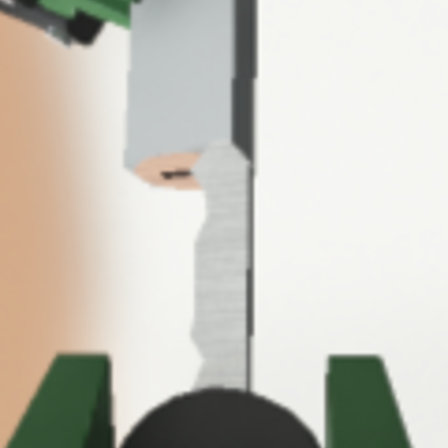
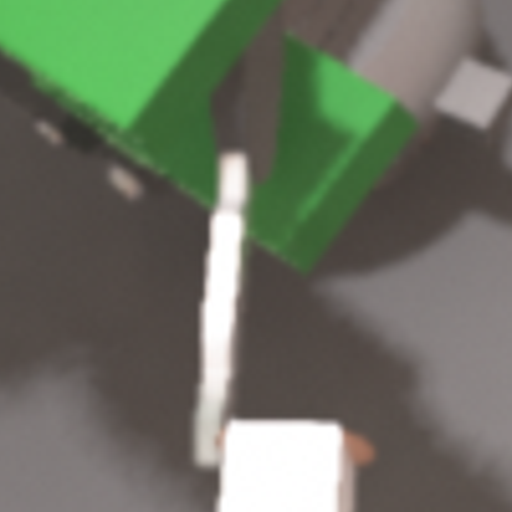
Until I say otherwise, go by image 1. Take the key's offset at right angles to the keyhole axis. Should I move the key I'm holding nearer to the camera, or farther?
I should move it farther.
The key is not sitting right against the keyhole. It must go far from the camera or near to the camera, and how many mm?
Far from the camera, by 10 mm.
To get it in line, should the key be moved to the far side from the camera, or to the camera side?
To the far side from the camera, 10 mm.
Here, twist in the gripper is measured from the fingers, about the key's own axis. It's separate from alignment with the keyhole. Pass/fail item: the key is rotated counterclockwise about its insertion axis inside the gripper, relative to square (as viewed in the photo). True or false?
True
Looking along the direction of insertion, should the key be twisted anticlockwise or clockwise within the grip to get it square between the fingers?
clockwise
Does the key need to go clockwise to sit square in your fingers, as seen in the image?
Yes
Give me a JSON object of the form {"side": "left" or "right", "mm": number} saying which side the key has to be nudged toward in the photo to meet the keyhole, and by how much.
{"side": "left", "mm": 4}
